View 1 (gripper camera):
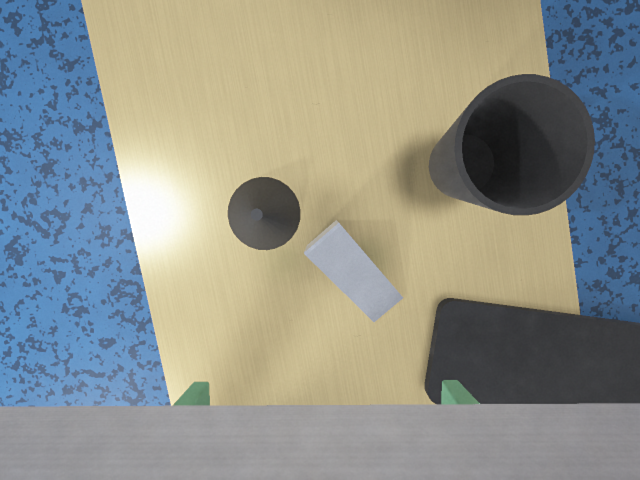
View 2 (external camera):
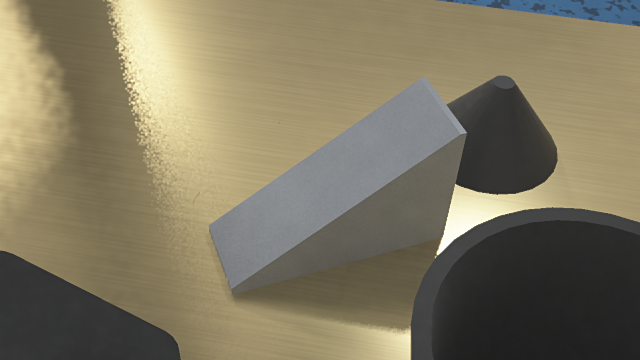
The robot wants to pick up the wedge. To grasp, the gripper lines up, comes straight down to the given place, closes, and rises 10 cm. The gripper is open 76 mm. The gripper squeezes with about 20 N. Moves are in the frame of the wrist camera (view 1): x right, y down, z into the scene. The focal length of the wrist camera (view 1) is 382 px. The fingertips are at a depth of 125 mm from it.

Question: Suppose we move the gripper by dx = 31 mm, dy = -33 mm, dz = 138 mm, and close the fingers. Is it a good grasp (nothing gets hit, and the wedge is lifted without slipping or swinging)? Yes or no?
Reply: Yes

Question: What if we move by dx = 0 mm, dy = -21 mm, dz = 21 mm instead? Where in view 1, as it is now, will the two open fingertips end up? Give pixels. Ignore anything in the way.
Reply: (225, 323) and (423, 322)

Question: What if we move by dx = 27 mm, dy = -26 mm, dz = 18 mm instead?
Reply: (295, 310) and (498, 309)

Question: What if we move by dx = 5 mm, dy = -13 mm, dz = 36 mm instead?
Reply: (246, 335) and (426, 333)
